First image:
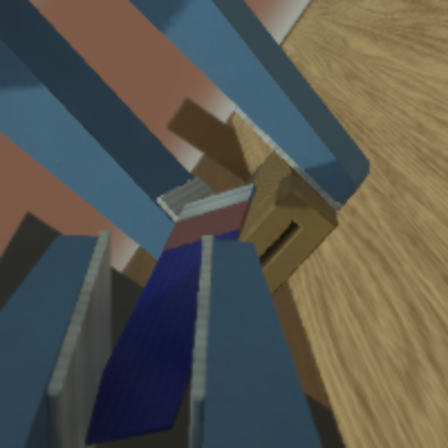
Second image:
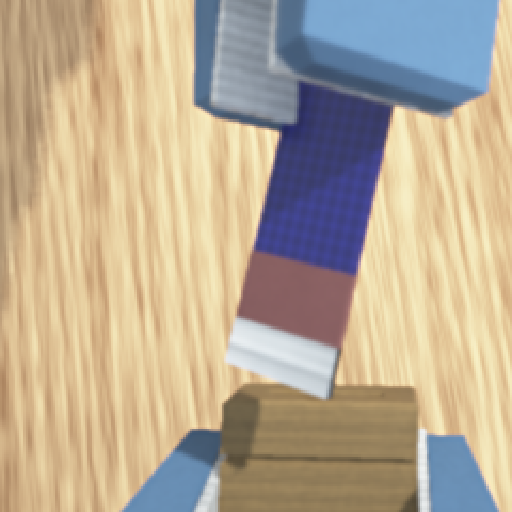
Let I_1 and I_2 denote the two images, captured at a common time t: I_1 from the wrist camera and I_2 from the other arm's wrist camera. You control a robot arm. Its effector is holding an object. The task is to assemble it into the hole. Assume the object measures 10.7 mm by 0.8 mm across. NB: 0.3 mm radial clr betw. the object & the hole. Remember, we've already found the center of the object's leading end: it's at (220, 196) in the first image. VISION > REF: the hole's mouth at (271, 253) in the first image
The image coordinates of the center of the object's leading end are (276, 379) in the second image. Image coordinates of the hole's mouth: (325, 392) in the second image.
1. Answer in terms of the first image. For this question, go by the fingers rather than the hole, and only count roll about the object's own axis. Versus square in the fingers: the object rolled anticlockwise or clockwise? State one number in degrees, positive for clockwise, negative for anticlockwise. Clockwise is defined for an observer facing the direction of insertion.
-27.6
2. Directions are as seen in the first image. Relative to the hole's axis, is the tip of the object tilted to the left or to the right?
Right
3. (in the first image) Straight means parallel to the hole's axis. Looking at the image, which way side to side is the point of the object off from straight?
Right
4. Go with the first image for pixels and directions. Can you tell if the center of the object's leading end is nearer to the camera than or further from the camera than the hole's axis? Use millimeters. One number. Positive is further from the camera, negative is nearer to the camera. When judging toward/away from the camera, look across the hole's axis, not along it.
-8.7
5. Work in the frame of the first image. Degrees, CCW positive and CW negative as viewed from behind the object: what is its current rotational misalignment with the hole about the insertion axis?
-26.1°
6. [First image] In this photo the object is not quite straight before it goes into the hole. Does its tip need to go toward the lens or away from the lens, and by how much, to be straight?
Away from the lens, 9.1°
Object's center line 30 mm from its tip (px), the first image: (146, 370)
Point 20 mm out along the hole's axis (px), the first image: (266, 344)
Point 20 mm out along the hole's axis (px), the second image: (330, 193)
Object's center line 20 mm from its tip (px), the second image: (328, 149)
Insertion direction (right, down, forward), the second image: [-0.02, 0.99, -0.11]
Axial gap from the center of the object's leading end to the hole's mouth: 3.3 mm
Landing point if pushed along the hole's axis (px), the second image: (274, 420)
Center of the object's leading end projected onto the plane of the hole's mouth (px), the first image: (222, 186)
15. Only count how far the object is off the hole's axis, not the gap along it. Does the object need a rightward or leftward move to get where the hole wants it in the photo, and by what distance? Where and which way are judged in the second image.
Rightward, 4.5 mm
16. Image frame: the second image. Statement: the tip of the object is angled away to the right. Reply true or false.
false
